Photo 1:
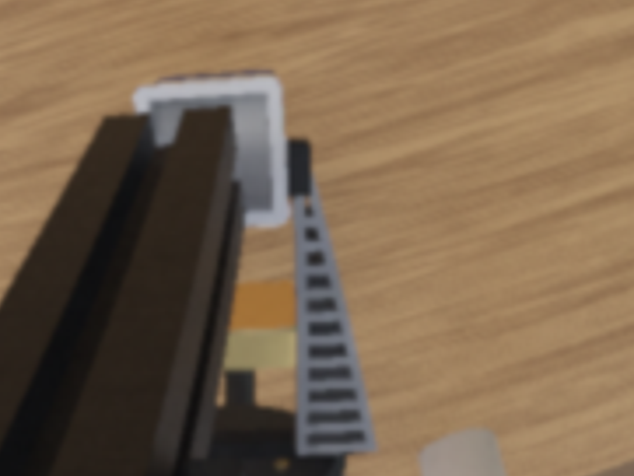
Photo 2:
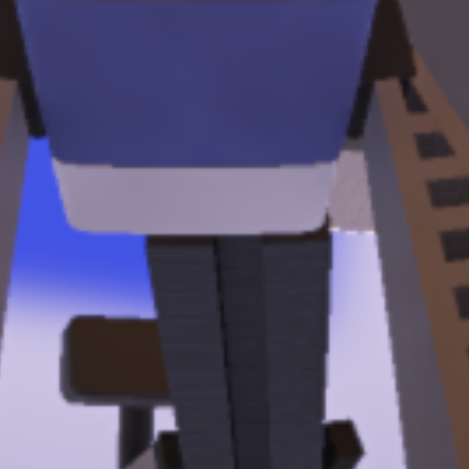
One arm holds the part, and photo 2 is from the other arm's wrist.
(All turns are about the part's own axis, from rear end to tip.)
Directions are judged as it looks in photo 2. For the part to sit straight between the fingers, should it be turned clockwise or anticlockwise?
anticlockwise

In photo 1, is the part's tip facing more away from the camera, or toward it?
away

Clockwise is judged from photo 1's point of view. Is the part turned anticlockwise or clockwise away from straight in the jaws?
anticlockwise

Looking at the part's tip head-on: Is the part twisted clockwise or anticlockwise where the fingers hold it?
clockwise
